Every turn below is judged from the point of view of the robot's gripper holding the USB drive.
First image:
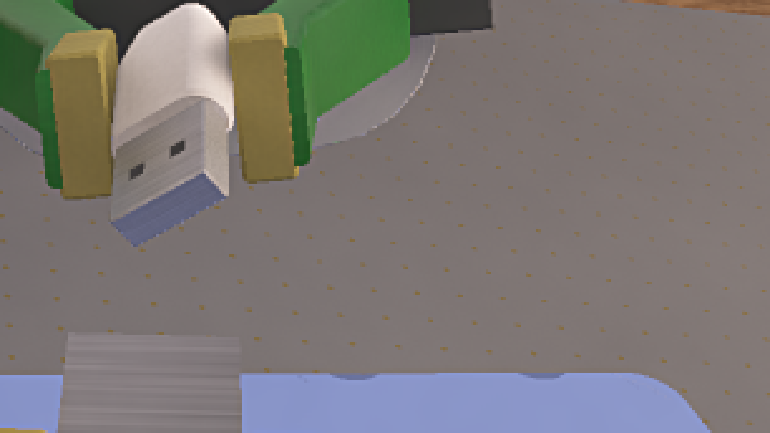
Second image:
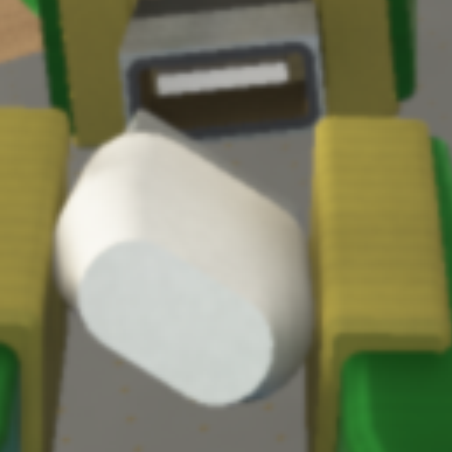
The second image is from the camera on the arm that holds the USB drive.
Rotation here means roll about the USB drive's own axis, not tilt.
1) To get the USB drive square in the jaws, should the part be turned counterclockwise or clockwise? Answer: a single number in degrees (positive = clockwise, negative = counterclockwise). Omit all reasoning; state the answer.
-29.8

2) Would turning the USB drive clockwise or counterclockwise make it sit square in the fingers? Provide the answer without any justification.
Counterclockwise
